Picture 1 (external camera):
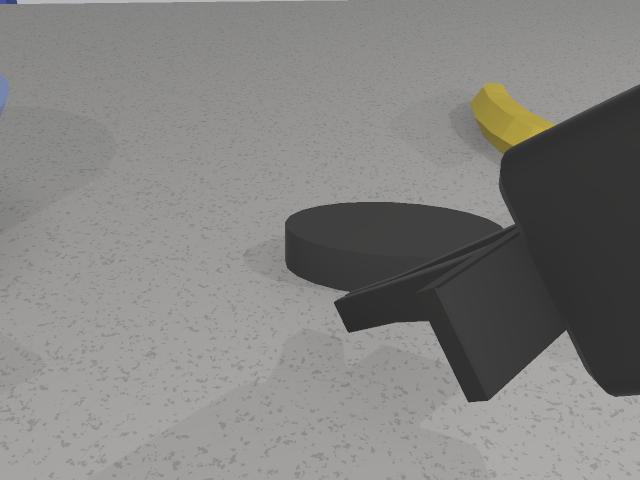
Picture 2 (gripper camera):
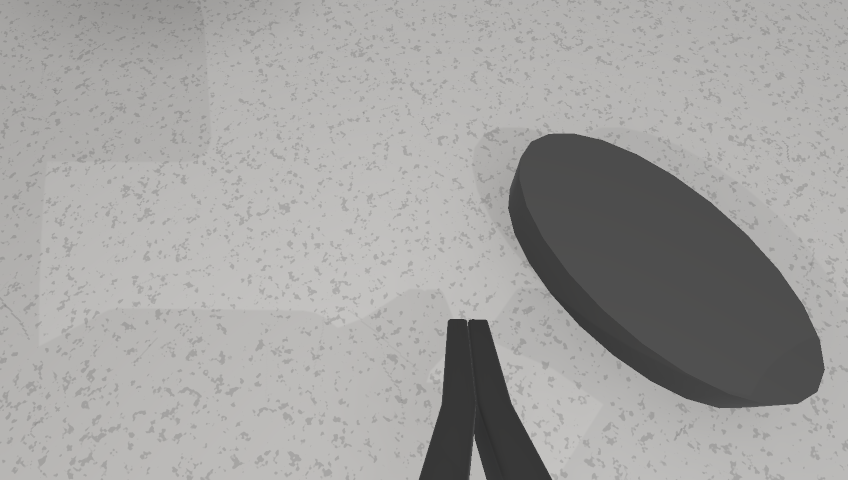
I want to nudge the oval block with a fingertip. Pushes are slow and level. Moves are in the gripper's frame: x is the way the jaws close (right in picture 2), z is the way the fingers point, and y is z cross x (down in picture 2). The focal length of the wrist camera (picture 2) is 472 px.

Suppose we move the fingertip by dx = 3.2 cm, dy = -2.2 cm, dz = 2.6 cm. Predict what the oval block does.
It slides, and turns clockwise by about 25° (seen from above).

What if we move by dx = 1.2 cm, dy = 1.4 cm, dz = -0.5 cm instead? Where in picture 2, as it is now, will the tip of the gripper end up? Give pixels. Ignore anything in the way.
(510, 395)

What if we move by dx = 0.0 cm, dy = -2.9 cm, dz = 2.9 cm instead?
(464, 188)
